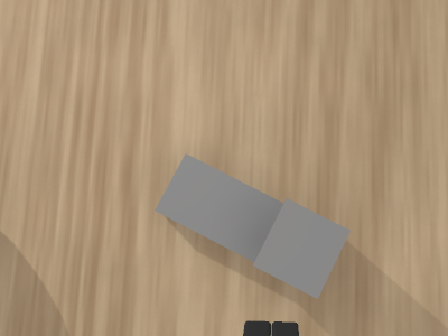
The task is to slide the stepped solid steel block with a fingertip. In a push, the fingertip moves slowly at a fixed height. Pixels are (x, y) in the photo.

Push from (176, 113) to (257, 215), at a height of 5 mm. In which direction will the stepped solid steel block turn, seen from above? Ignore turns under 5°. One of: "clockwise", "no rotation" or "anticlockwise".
anticlockwise
